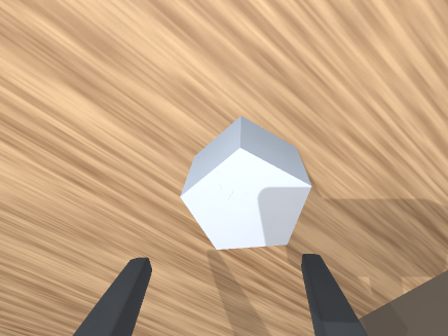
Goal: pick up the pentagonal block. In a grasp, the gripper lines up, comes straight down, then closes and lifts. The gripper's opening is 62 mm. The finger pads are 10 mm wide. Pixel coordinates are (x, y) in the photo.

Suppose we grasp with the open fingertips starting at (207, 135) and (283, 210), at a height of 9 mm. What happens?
It's held firmly, and lifts cleanly.
